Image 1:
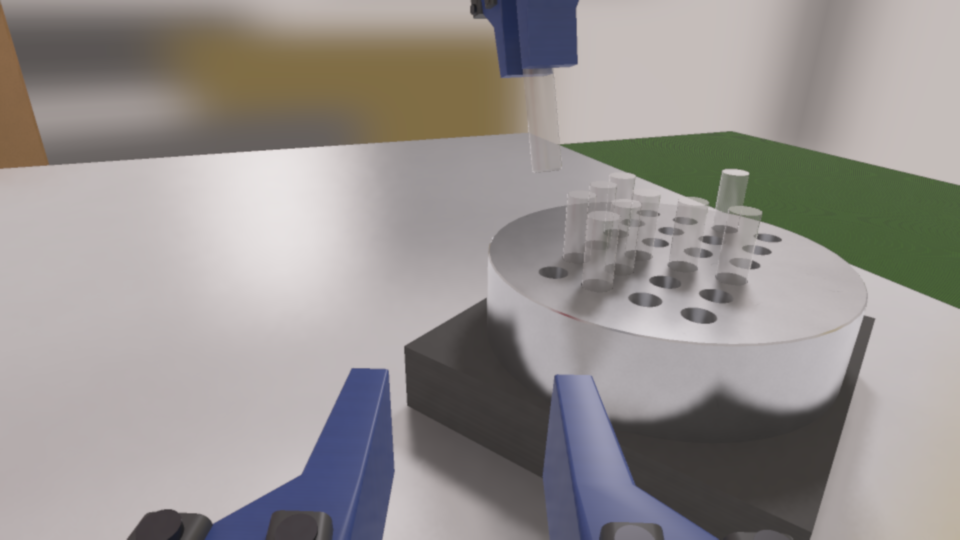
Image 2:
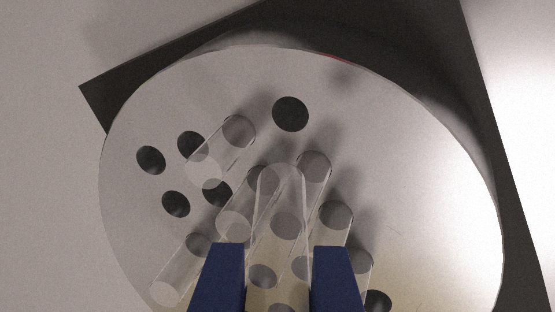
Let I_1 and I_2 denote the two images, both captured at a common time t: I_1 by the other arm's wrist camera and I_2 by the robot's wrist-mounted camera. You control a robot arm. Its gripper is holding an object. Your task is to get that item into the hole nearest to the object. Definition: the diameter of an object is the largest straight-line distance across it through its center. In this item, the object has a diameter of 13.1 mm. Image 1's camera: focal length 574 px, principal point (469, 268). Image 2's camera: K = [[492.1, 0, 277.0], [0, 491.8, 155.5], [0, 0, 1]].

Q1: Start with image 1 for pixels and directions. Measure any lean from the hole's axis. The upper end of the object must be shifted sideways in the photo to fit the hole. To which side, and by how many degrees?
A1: Right, 9°
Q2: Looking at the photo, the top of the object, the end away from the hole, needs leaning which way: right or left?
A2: right
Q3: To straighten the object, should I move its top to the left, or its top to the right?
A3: Top to the right
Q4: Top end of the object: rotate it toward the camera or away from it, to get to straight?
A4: Toward
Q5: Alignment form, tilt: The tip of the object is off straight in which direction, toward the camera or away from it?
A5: The tip is off straight by 13° toward the camera.
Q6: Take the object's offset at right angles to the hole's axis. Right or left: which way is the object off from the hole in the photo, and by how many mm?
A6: Left, 5.5 mm
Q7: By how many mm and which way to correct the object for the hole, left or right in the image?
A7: 5.5 mm right
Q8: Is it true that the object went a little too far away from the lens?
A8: Yes
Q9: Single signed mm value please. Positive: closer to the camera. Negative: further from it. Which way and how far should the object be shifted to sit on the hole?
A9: 8.5
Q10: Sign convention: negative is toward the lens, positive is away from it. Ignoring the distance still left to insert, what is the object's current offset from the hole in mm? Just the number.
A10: 8.5
